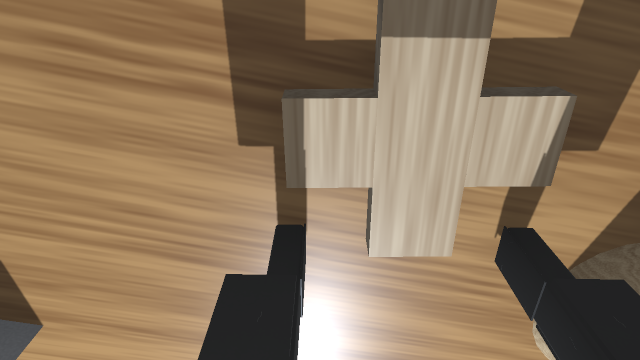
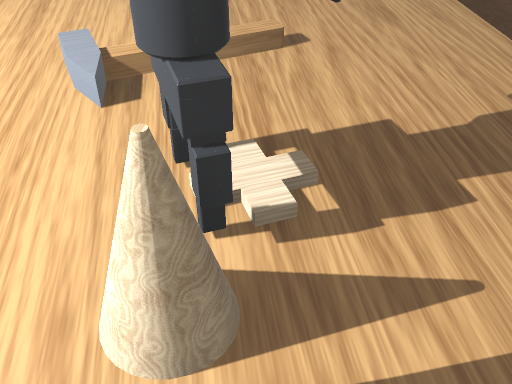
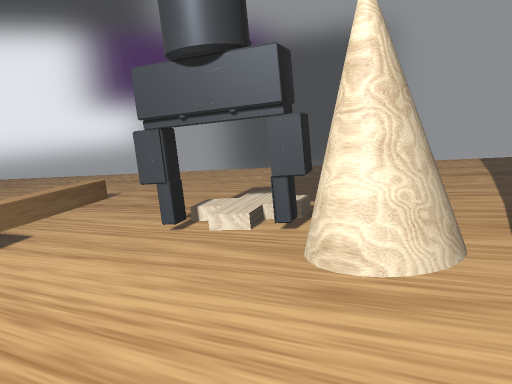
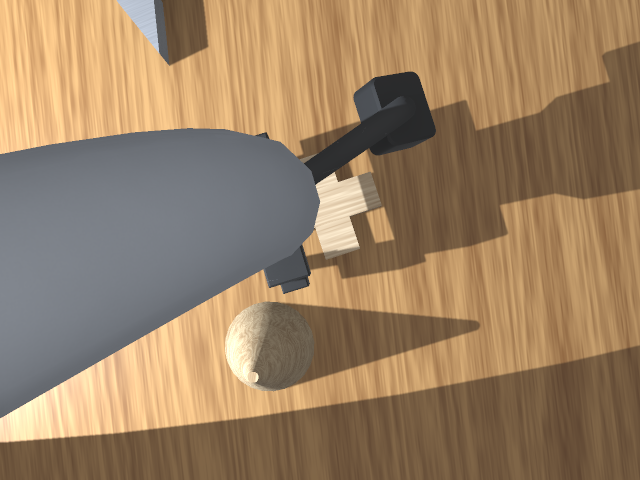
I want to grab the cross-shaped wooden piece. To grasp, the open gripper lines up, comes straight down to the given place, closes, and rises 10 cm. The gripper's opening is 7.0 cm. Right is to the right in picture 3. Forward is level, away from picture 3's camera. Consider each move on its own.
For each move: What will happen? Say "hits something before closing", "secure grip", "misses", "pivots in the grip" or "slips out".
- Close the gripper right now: secure grip
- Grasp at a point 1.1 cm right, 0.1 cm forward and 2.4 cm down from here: hits something before closing
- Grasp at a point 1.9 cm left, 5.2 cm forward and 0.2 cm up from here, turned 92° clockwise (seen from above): secure grip
